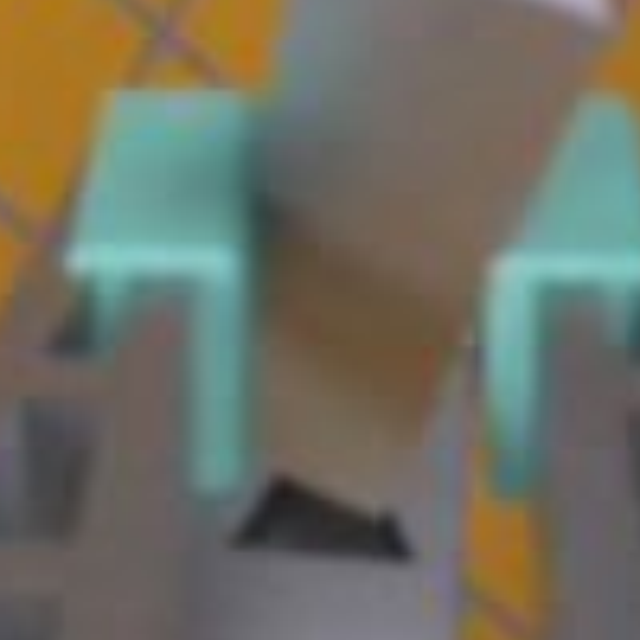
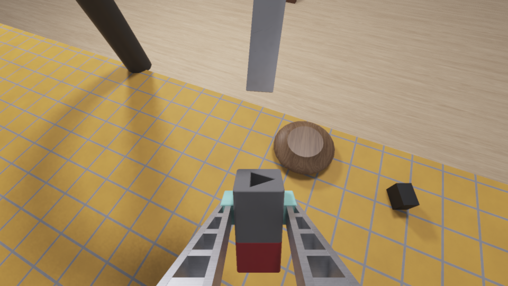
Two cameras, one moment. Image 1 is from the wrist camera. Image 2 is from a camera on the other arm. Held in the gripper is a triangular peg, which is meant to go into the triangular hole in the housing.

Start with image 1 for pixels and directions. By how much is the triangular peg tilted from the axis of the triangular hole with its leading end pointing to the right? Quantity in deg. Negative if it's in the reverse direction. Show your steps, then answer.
Leading end at (314, 428)
50 mm back along its center line: (386, 202)
If it were straight, that would be at (299, 303)
The difference has a component of 86.5 px to the right
At about 19.47 px/mm, that's 86.5 / 19.47 = 4.4 mm
Its rear end leans asin(4.4 / 50) = 5° that way, so its leading end points to the left
Answer: -5
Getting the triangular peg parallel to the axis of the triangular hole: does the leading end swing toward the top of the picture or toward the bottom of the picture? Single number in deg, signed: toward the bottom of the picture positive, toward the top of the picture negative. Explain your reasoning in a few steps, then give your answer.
Leading end at (314, 428)
50 mm back along its center line: (386, 202)
If it were straight, that would be at (299, 303)
The difference has a component of 103.3 px toward the top of the picture
At about 19.77 px/mm, that's 103.3 / 19.77 = 5.2 mm
Its rear end leans asin(5.2 / 50) = 6° that way, so its leading end points toward the bottom of the picture
Answer: -6
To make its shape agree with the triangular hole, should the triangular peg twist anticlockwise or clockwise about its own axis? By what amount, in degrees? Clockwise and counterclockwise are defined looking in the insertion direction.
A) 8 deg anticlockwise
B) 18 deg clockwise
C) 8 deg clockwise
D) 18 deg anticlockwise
D
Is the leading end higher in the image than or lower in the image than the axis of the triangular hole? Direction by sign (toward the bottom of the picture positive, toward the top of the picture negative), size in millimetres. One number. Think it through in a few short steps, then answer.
Leading end at (314, 428), triangular hole at (325, 496)
Gap along the axis ≈ 48.8 mm
Pushed straight in, it lands at (322, 500)
Its miss has a component of 3.6 px toward the bottom of the picture
Scale that way ≈ 12.2 px/mm
Offset = 3.6 / 12.2 = 0.3 mm
Answer: 0.3
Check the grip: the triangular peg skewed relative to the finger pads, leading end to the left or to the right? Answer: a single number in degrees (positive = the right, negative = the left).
-5
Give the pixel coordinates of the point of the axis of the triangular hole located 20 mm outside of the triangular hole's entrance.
(323, 470)
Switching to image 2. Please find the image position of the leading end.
(258, 90)
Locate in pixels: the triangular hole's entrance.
(258, 178)
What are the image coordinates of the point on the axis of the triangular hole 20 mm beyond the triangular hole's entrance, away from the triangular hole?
(258, 145)
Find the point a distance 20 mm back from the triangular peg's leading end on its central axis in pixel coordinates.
(263, 44)
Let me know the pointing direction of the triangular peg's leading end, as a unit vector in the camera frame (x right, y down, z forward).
[-0.11, 0.90, 0.43]
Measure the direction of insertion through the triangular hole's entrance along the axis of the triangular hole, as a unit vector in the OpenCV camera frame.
[0.00, 0.93, 0.36]
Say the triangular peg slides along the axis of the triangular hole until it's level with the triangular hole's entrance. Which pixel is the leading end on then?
(258, 178)
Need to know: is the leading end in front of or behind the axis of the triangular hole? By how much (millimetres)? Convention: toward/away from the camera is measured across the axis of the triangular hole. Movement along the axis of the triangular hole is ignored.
0.2 mm behind
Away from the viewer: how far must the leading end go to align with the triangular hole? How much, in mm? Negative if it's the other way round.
-0.2
